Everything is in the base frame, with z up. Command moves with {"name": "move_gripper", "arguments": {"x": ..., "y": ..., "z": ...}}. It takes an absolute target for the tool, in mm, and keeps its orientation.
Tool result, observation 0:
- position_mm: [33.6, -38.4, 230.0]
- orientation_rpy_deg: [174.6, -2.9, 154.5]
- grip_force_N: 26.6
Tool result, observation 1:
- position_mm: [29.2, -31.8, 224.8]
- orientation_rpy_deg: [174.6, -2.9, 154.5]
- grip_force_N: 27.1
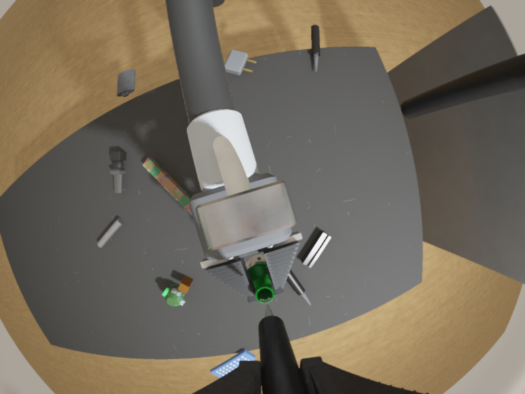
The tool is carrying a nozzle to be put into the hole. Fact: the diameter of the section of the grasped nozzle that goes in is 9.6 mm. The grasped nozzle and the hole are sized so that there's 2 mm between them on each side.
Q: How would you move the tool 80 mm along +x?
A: {"name": "move_gripper", "arguments": {"x": 109.2, "y": -31.8, "z": 224.8}}

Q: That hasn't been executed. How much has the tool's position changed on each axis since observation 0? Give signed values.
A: [-4.4, 6.6, -5.2]

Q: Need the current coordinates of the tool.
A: [29.2, -31.8, 224.8]
